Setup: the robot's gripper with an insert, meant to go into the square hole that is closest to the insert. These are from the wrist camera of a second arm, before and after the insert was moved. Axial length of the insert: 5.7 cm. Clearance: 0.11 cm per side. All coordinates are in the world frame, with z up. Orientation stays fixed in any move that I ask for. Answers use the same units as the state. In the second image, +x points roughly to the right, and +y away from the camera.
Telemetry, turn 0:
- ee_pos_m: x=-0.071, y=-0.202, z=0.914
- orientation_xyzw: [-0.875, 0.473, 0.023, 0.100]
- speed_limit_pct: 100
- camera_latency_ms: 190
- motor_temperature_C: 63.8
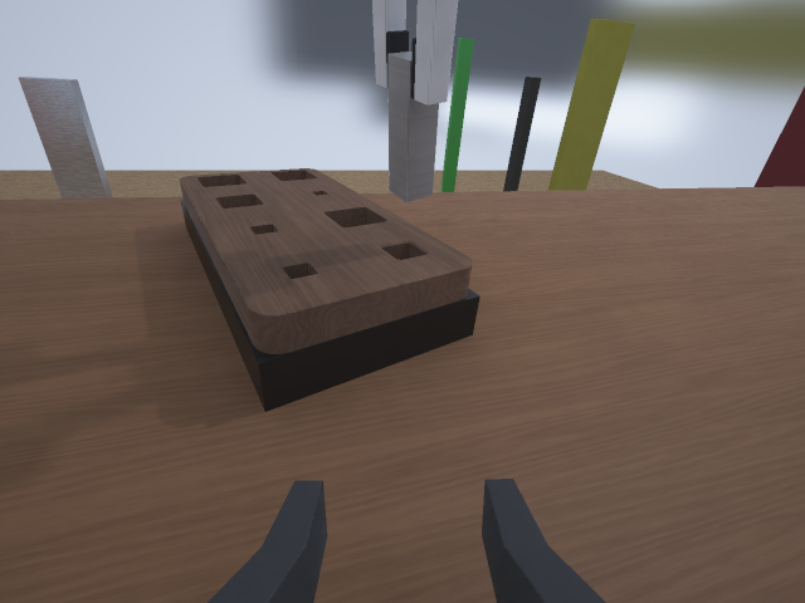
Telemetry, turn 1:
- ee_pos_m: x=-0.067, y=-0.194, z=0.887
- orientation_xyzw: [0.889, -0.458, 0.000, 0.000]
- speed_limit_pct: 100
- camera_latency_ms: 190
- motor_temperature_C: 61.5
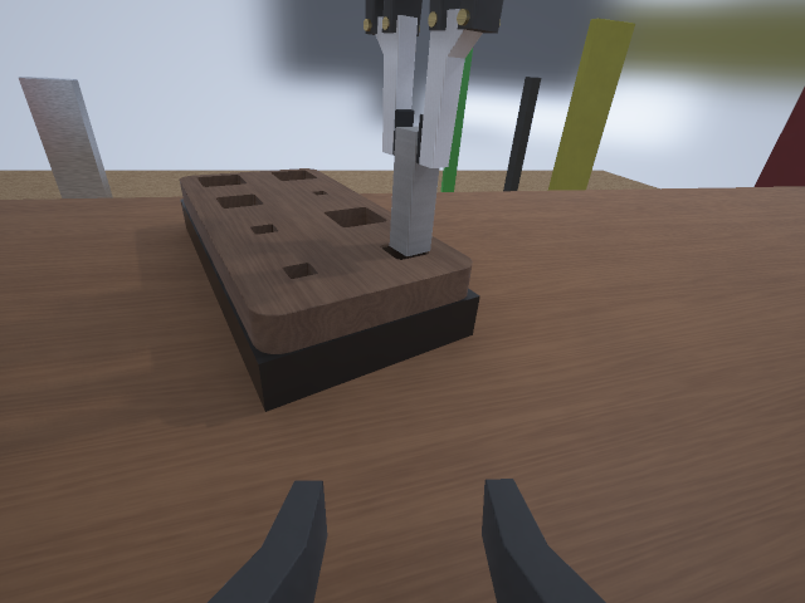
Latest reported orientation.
[0.889, -0.458, 0.000, 0.000]
